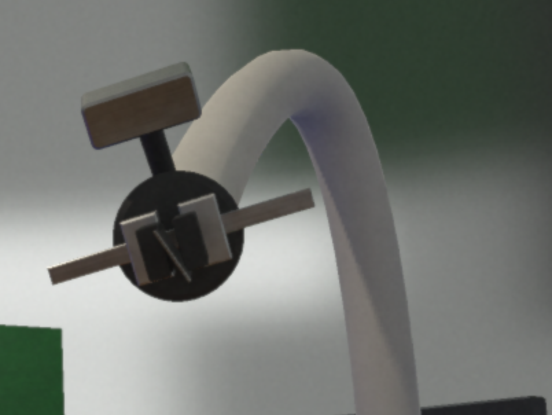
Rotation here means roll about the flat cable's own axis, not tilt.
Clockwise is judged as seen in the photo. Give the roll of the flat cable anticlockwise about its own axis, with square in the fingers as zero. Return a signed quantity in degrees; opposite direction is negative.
19
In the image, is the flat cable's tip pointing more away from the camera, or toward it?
toward
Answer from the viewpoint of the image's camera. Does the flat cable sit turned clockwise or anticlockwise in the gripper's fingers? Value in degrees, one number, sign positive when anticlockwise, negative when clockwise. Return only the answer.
19
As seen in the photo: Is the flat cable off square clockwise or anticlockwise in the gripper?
anticlockwise
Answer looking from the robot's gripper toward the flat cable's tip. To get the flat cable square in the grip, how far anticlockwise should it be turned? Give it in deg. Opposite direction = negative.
19
